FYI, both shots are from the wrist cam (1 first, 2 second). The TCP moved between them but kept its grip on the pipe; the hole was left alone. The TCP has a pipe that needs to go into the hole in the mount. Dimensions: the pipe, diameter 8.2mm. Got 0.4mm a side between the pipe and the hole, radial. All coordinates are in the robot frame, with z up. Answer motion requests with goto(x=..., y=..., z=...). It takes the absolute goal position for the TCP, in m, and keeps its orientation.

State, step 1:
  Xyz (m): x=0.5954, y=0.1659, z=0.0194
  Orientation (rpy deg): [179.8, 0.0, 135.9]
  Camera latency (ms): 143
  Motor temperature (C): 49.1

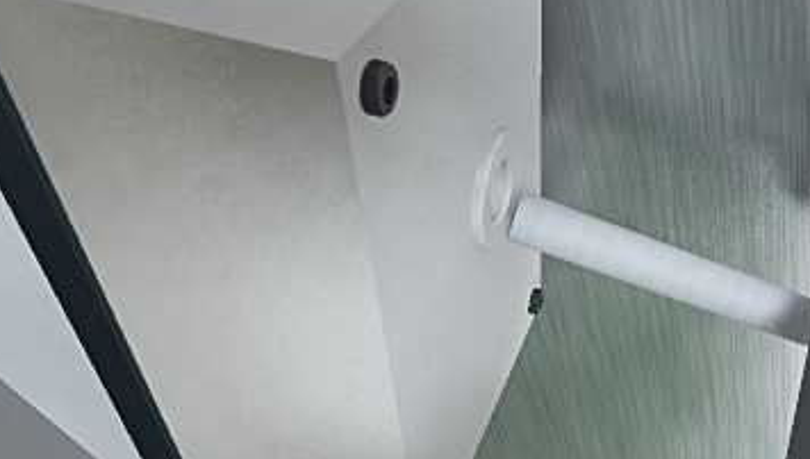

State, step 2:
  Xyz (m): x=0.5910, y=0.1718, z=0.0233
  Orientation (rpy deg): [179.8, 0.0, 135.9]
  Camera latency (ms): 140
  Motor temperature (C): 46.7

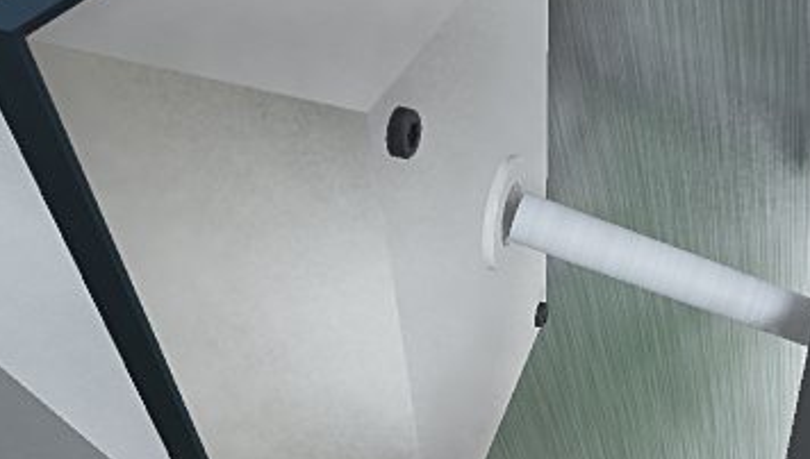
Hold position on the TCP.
goto(x=0.5910, y=0.1718, z=0.0233)
